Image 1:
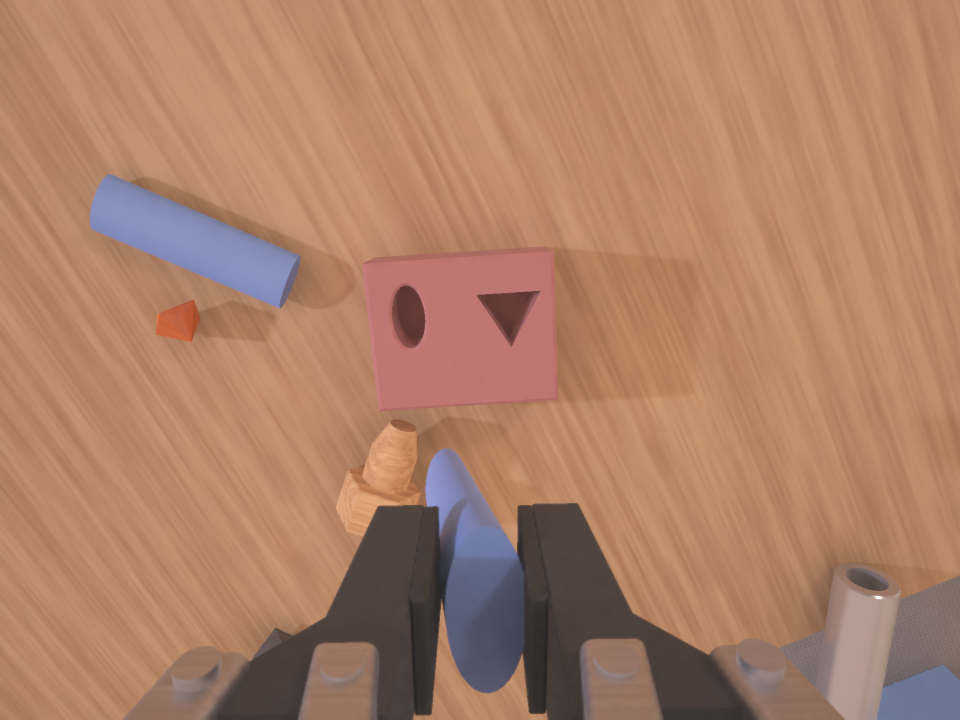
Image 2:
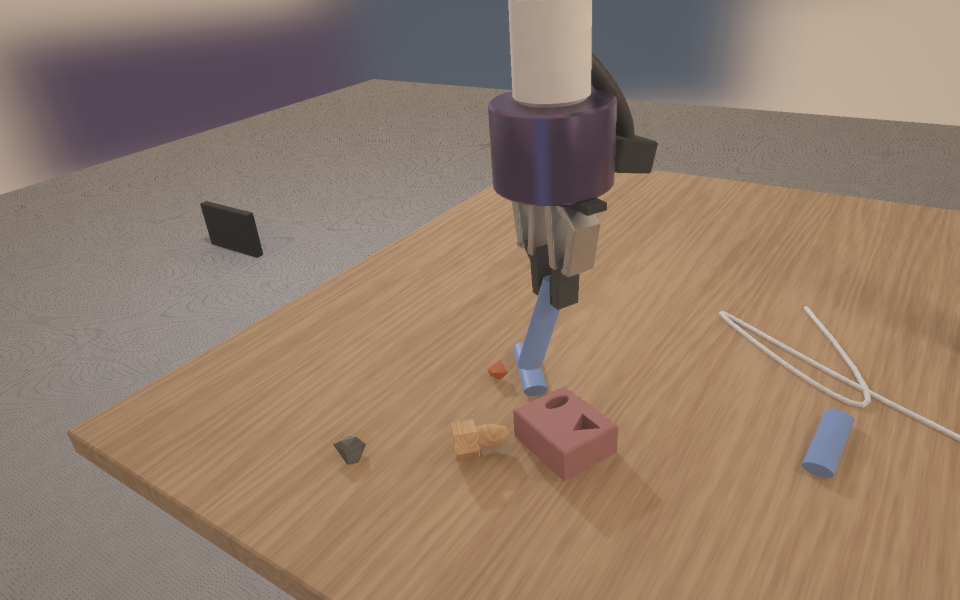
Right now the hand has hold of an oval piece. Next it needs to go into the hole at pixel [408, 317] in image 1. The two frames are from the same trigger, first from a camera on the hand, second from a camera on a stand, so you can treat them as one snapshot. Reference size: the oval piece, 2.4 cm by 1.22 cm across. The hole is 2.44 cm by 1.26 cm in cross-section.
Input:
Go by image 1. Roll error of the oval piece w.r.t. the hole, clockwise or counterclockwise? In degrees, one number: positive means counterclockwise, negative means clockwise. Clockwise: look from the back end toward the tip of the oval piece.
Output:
-3
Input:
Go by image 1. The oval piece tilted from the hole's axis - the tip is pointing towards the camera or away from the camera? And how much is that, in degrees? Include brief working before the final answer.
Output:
Tip at (447, 490)
50 mm back along its center line: (465, 546)
If it were straight, that would be at (434, 612)
The difference has a component of 64.7 px towards the camera
At about 4.47 px/mm, that's 64.7 / 4.47 = 14.5 mm
Its back end leans asin(14.5 / 50) = 17° that way, so its tip points away from the camera
Final answer: Away, 17°
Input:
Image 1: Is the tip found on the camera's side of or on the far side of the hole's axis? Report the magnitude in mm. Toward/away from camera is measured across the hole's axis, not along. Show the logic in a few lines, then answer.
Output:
Image 1: tip at (447, 490), hole at (408, 317)
Image 2: tip at (529, 365), hole at (556, 401)
Let g be the gap along the axis, d the offset away from image 1's camera, and s the offset to the right in image 1
s ≈ 27.0 mm
In image 1 it looks 35.9 mm out along the axis: 0.22 g + 0.93 d - 0.28 s = 35.9
In image 2 it looks 29.1 mm out along the axis: 0.79 g - 0.19 d - 0.59 s = 29.1
Solving: g = 64.6 mm, d = 31.5 mm
Final answer: Far side, 31.5 mm
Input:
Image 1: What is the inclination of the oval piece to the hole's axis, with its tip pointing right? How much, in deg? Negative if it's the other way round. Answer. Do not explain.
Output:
-3
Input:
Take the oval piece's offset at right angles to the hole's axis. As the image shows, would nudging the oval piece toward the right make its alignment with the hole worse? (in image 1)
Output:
Yes
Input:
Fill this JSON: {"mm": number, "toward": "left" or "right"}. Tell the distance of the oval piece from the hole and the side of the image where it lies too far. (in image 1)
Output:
{"mm": 27.0, "toward": "right"}
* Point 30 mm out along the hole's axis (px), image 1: (397, 334)
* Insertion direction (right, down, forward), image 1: [-0.01, -0.24, 0.97]
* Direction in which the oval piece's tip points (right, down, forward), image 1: [-0.13, 0.03, 0.99]
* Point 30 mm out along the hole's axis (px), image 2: (556, 374)
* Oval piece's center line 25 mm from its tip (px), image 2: (537, 339)
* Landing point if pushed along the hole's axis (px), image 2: (532, 427)
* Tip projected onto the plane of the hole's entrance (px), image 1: (455, 411)
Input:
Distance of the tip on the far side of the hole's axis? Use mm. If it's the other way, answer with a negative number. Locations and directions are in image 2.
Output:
-35.0
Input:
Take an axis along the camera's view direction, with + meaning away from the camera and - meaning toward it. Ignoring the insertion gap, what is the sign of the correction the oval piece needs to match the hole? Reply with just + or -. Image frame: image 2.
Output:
+
